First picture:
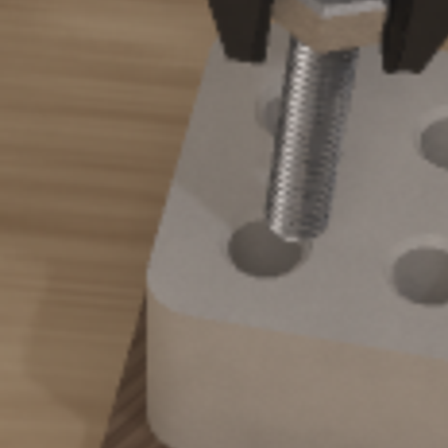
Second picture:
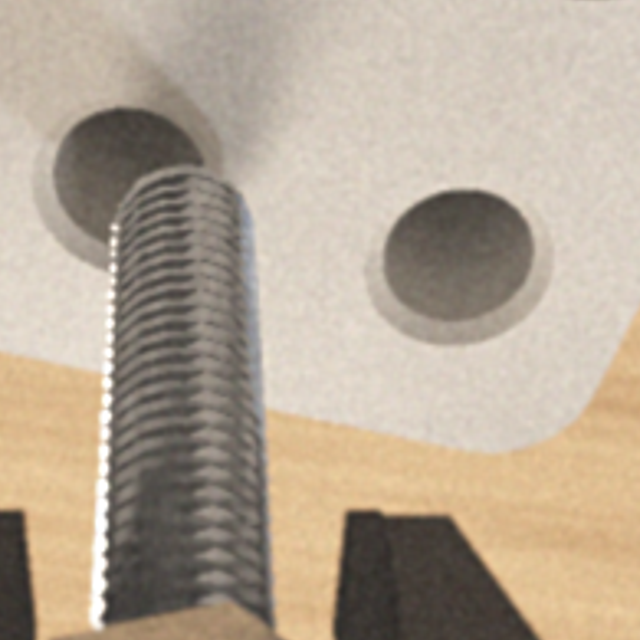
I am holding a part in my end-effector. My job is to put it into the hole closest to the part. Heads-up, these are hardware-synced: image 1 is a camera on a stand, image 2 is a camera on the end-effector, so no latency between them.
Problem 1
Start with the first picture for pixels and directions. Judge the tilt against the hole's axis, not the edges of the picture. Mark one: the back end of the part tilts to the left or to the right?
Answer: right

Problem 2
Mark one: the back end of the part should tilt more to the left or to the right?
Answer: left

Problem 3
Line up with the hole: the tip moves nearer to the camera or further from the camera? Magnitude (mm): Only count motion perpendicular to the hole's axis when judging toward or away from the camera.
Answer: 0.6 mm nearer

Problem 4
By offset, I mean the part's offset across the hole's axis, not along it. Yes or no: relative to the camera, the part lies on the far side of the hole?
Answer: Yes

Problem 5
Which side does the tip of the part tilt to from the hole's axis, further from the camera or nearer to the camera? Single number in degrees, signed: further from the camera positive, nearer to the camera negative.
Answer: +1

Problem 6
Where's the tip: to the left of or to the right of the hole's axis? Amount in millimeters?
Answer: 4.4 mm right

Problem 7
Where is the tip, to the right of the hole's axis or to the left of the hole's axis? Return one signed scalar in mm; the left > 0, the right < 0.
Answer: -4.4
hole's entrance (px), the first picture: [265, 242]
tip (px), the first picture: [296, 218]
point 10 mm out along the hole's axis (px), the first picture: [267, 198]
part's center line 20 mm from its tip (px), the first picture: [311, 128]
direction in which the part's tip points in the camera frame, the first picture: [-0.12, 0.61, 0.78]
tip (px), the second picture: [184, 227]
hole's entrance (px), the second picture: [128, 191]
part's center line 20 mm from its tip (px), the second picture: [185, 410]
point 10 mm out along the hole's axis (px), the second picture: [114, 269]
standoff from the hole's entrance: 5.0 mm
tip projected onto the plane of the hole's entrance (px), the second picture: [189, 188]
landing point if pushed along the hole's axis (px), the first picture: [295, 240]

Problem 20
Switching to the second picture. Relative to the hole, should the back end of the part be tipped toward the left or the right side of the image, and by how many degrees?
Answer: Toward the left side, 4 degrees

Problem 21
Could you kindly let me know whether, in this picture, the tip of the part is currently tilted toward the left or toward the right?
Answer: The tip is tilted toward the left.
